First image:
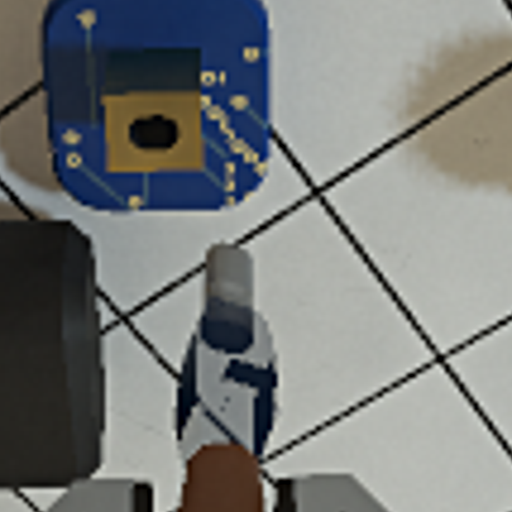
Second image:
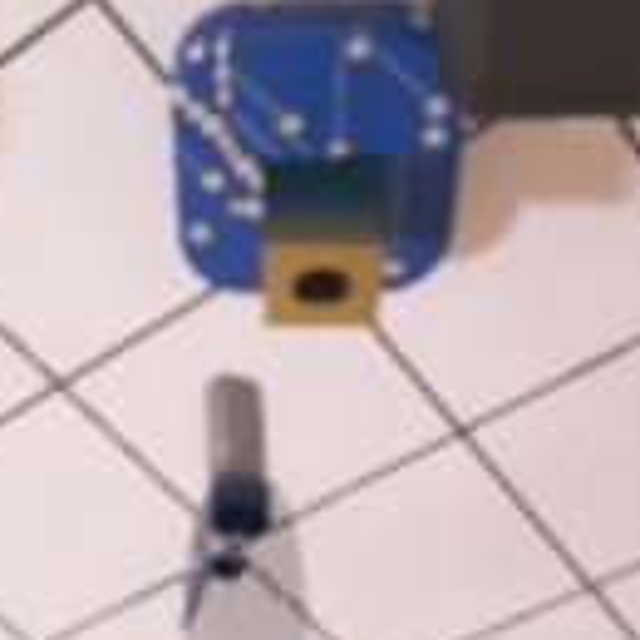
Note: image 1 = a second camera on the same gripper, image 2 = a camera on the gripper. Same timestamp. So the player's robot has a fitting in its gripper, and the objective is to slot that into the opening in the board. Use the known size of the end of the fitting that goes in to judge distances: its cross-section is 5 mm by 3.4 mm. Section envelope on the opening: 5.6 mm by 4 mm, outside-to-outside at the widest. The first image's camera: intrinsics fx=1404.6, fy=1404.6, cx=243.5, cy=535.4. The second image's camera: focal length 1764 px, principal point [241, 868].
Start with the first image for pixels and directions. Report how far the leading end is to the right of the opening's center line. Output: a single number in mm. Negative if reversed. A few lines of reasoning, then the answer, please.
Leading end at [229, 259], opening at [154, 133]
Gap along the axis ≈ 18.6 mm
Pushed straight in, it lands at [225, 175]
Its miss has a component of 70.8 px right
Scale that way ≈ 9.05 px/mm
Offset = 70.8 / 9.05 = 7.8 mm
Answer: +7.8
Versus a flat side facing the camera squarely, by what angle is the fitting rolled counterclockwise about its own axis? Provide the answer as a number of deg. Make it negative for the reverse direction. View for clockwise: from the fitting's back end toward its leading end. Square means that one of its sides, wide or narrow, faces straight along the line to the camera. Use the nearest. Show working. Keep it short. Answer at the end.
Across its leading end, its midline runs from [206, 251] to [252, 266]
Square to the camera, that would run from [205, 258] to [253, 259]
So it's rolled about 18° clockwise
Answer: -18
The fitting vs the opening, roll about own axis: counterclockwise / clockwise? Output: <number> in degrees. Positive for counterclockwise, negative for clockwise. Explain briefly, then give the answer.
Across its leading end, its midline runs from [206, 251] to [252, 266]
Matched to the opening, that would run from [205, 258] to [253, 259]
So it's rolled about 20° clockwise
Answer: -20
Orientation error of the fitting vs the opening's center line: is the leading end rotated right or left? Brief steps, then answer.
Leading end at [229, 259]
30 mm back along its center line: [224, 437]
If it were straight, that would be at [238, 435]
The difference has a component of 14.2 px left
At about 11.66 px/mm, that's 14.2 / 11.66 = 1.2 mm
Its back end leans asin(1.2 / 30) = 2° that way, so its leading end points right
Answer: right
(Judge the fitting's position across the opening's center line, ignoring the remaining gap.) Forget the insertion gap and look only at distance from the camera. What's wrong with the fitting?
Too far from the camera.
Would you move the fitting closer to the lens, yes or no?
Yes
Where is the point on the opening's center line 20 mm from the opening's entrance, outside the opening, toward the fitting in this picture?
[151, 221]
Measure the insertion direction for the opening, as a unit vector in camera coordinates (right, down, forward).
[-0.03, -0.65, 0.76]
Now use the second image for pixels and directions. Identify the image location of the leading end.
[233, 390]
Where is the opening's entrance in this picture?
[322, 287]
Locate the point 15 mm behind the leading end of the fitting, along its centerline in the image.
[240, 527]
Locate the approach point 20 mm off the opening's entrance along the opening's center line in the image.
[327, 449]
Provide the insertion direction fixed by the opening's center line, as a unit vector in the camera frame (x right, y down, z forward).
[0.00, -0.84, 0.54]
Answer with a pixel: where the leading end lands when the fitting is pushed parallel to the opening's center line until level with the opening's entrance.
[233, 240]
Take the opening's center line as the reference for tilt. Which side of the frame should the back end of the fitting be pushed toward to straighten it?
Left
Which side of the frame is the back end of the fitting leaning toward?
Right
